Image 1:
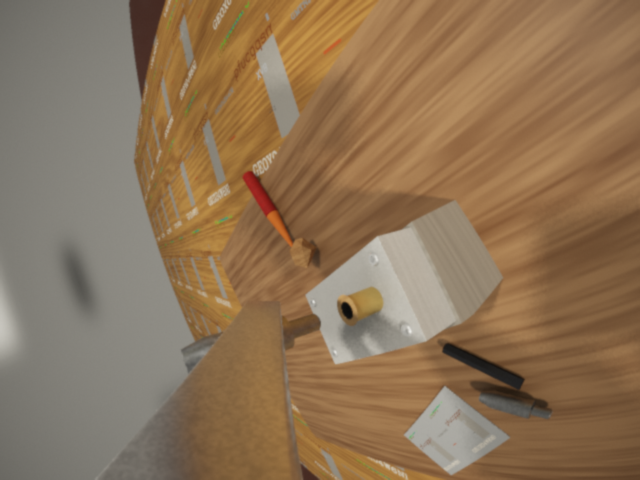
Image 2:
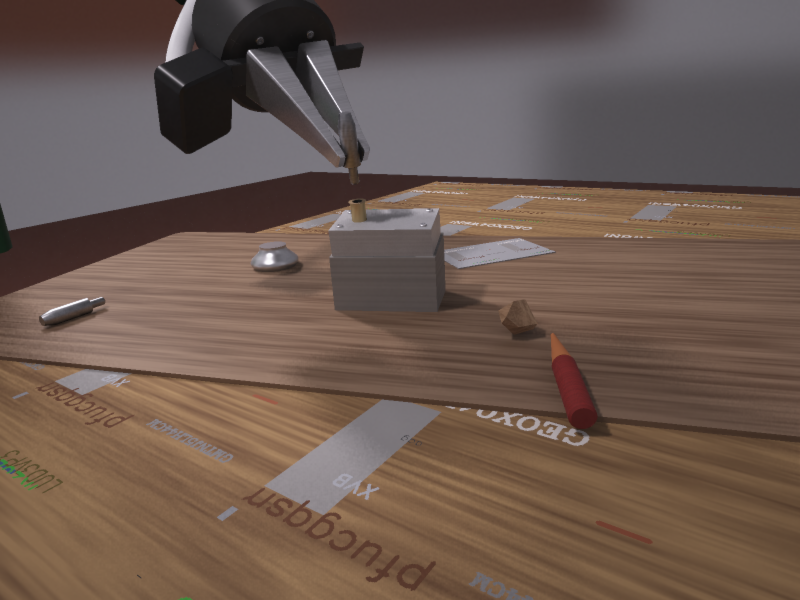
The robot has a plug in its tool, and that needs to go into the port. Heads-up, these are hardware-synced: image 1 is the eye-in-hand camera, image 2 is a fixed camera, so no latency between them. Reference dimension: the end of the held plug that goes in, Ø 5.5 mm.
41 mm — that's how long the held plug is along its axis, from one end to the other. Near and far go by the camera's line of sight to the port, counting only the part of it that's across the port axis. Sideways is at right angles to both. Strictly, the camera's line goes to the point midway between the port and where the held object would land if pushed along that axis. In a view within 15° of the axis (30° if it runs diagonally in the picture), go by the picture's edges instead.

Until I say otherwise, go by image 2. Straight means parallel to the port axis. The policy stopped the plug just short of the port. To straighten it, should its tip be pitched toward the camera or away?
Its tip should be pitched toward the camera.

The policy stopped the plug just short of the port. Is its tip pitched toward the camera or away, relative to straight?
Its tip is pitched away from the camera.
